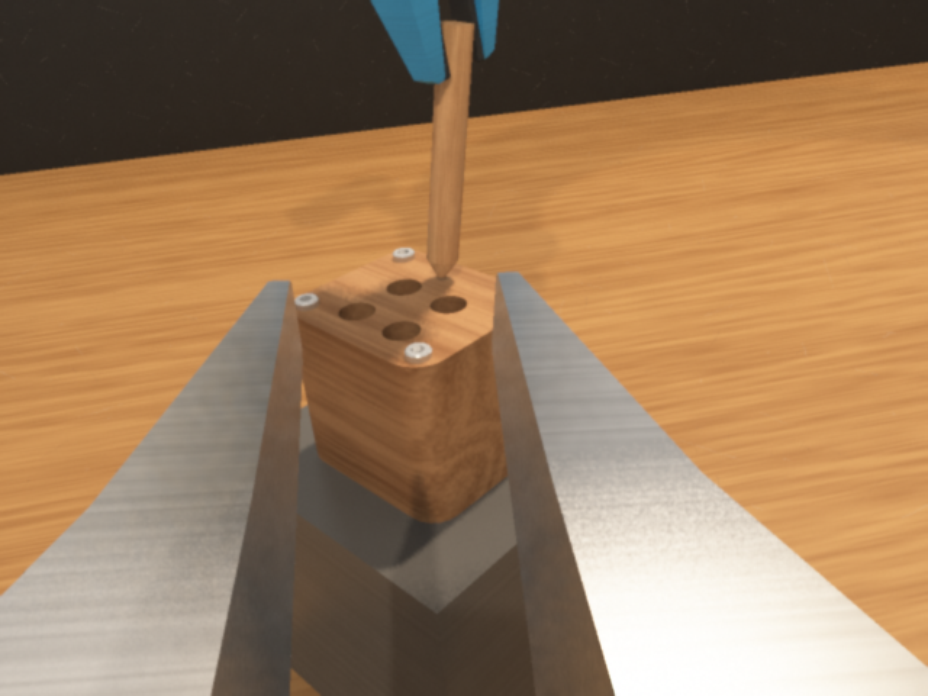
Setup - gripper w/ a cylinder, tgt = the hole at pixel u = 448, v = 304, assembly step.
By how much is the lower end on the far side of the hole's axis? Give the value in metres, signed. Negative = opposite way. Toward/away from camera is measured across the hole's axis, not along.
0.0132
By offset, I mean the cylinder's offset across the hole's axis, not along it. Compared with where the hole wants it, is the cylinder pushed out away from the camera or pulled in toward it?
Pushed out
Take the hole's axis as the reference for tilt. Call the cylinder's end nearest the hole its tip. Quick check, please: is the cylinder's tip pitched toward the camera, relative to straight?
Yes
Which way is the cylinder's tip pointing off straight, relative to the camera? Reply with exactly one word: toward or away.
toward
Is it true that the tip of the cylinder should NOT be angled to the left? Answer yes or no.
yes
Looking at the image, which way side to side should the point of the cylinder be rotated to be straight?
Right
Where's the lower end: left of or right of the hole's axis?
Left
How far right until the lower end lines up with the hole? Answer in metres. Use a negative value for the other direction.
0.0012
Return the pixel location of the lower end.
[441, 276]
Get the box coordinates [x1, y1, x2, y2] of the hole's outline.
[430, 295, 467, 313]
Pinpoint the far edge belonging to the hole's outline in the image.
[447, 296]
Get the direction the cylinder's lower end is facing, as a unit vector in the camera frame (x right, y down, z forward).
[-0.07, 0.88, 0.46]
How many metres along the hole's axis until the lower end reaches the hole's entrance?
0.0013 m
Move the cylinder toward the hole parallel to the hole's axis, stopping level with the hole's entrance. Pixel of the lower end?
[441, 280]
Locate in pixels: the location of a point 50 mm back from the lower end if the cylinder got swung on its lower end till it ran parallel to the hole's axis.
[423, 73]
